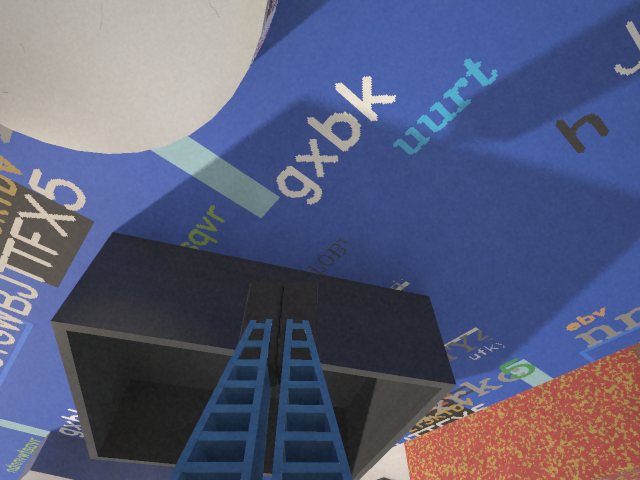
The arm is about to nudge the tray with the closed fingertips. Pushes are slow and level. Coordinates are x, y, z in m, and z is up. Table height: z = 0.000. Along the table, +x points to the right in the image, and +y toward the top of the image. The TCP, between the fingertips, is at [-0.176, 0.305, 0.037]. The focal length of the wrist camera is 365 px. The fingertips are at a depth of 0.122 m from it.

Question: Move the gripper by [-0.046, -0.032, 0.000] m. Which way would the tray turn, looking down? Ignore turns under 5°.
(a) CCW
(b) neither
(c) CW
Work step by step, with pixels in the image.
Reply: The push goes from [284, 294] to [171, 349].
In the image, it goes mostly left.
The center of mass is at [256, 367]. Projected to the push's height, it's at [250, 407].
The push's line passes above the center of mass.
Pushing left, above the center of mass, turns it counterclockwise.
Answer: a
